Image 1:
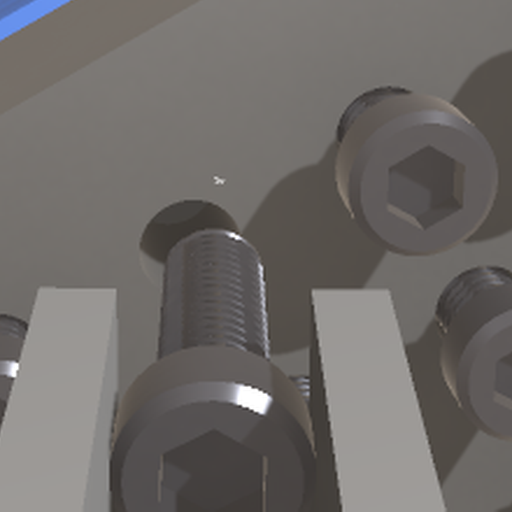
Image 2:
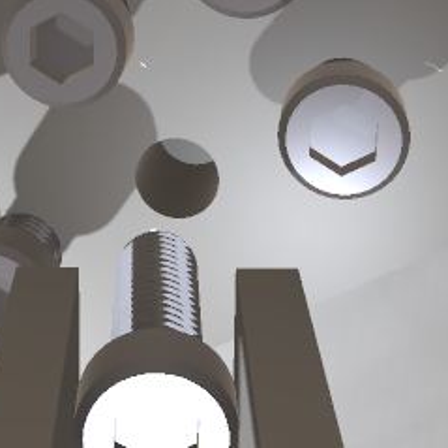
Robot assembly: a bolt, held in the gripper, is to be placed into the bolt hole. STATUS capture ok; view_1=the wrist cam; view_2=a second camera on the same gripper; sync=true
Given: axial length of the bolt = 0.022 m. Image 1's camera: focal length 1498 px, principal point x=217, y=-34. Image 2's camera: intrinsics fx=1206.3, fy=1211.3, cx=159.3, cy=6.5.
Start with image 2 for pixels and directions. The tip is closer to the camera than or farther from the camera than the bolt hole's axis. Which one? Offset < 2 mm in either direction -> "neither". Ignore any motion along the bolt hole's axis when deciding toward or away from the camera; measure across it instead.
Farther

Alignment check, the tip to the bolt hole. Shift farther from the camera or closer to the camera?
Closer

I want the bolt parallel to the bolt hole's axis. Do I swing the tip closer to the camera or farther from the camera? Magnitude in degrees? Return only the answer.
3° closer

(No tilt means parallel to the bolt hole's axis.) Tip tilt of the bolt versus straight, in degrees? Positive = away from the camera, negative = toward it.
+3°

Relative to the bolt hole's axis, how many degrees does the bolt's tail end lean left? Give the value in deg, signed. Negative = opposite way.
-8

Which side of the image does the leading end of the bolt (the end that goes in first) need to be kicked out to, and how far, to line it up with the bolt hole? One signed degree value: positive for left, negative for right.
-8°
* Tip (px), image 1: x=214, y=273
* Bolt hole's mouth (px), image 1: x=190, y=248
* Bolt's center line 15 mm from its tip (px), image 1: x=213, y=402
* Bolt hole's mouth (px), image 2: x=176, y=178
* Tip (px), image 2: x=157, y=267
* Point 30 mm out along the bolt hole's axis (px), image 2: x=109, y=368
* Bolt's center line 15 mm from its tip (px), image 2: x=156, y=373
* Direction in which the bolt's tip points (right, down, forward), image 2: [0.00, -0.22, 0.98]
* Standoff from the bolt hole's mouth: 10.4 mm
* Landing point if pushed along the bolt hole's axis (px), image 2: x=175, y=211
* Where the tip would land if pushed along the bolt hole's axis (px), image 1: x=192, y=207
